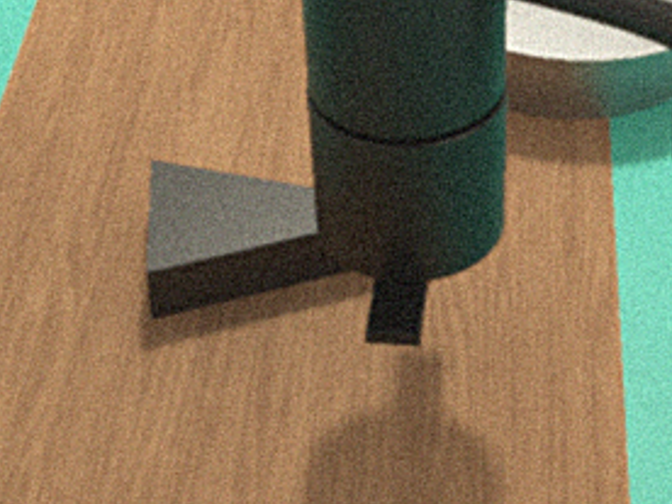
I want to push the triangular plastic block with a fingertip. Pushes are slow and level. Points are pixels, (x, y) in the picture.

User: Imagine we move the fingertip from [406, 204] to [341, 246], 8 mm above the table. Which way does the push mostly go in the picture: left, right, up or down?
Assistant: left

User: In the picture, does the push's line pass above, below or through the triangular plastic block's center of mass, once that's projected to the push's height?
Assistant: Below it

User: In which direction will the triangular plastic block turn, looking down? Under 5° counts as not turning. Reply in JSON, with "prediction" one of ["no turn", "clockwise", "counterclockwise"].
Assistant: {"prediction": "clockwise"}
